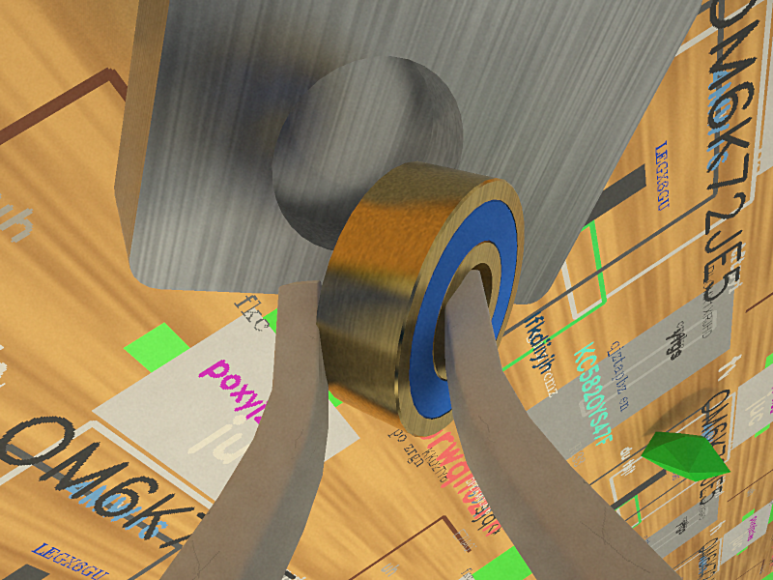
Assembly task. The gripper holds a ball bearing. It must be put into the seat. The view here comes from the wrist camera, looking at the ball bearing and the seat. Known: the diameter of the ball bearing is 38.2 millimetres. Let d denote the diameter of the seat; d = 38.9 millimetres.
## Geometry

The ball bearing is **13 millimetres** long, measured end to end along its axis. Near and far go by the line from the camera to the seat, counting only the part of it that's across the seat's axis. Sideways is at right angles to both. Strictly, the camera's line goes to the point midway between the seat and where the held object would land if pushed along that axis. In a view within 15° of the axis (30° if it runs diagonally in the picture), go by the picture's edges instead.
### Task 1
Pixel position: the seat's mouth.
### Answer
[373, 163]
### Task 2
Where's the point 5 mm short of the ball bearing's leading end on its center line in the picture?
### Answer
[424, 296]
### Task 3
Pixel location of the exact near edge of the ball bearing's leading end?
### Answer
[349, 218]
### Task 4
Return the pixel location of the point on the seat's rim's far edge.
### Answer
[422, 223]
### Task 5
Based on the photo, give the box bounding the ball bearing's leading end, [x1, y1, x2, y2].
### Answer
[315, 162, 456, 404]
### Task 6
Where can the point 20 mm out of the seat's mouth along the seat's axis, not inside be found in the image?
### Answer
[422, 212]
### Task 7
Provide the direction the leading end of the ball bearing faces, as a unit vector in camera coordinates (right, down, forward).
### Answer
[-0.82, -0.28, 0.49]
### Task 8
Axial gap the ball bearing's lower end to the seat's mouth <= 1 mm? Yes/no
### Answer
No
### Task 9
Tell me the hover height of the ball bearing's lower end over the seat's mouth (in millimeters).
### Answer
29.5 mm
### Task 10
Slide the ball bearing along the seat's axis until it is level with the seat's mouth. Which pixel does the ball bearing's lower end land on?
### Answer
[328, 199]
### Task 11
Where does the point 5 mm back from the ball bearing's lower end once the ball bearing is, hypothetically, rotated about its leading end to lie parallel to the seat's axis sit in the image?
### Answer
[410, 305]
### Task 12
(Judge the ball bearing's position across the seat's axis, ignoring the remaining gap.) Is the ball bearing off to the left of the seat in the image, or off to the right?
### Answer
It's off to the left.
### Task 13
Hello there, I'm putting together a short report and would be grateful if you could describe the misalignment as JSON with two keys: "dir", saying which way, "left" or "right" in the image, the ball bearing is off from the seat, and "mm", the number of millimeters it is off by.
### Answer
{"dir": "left", "mm": 10.8}
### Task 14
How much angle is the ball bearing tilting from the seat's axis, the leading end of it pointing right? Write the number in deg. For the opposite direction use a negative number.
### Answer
-28
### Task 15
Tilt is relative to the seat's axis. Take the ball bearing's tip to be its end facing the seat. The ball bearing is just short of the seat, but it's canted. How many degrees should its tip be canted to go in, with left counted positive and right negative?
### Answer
-28°
